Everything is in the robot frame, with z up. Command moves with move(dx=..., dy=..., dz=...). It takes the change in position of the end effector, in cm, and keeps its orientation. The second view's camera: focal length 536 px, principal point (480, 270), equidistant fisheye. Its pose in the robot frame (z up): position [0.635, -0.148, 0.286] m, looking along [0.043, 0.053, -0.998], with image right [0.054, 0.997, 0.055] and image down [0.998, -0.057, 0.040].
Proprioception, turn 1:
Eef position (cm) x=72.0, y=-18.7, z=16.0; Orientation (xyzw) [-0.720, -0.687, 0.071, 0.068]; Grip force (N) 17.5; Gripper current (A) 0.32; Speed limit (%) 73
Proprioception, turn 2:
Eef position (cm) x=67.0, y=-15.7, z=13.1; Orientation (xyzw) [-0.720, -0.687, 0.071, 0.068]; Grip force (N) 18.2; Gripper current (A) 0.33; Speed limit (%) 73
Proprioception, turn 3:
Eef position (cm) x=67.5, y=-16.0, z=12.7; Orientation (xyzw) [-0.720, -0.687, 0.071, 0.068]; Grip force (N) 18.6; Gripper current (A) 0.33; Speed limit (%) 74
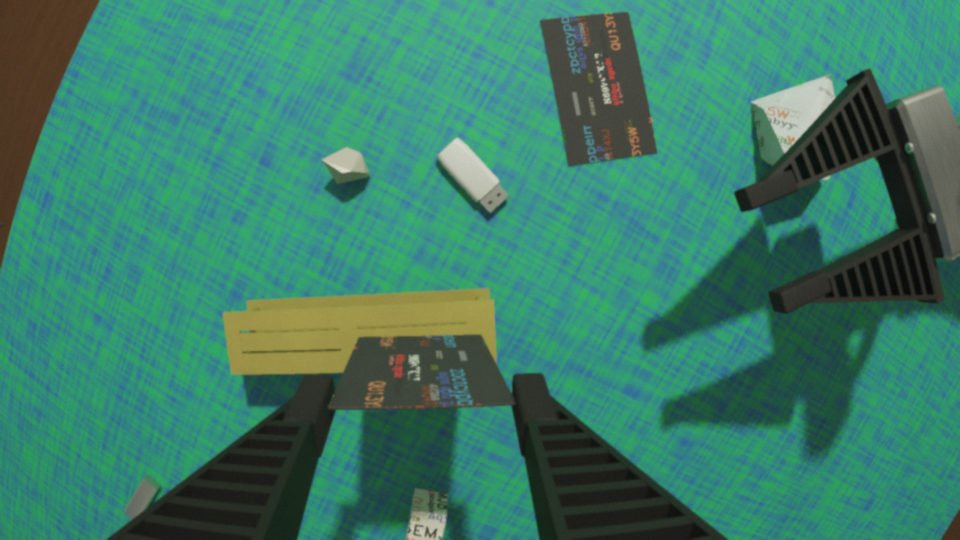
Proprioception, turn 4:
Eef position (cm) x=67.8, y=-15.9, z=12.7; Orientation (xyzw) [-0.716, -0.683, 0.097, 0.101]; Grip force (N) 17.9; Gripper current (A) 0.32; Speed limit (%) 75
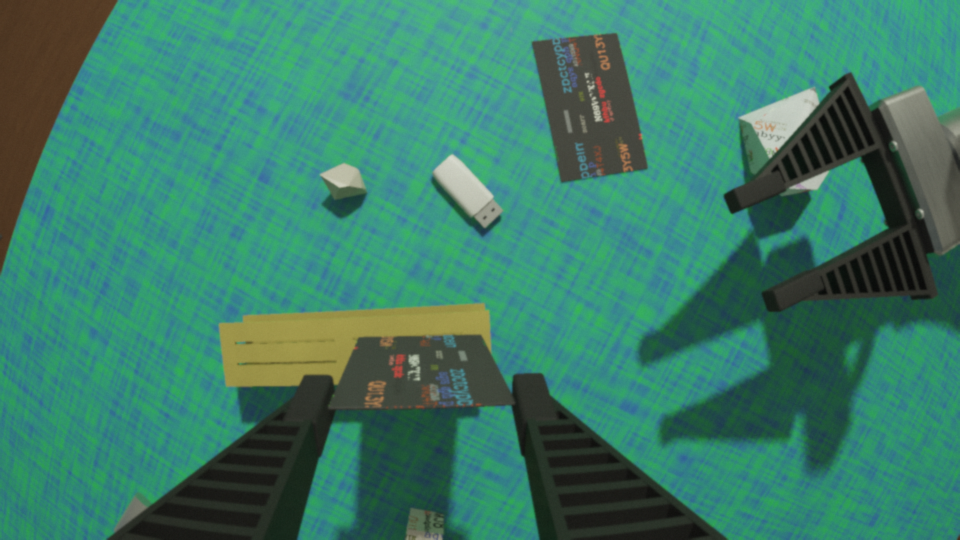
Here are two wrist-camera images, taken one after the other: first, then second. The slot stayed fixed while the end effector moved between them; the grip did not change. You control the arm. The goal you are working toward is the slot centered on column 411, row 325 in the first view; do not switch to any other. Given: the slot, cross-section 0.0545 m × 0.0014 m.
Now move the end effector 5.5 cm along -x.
move(dx=-5.5, dy=0.0, dz=0.0)

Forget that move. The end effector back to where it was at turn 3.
move(dx=-0.3, dy=-0.1, dz=0.0)

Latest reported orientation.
[-0.716, -0.683, 0.097, 0.101]
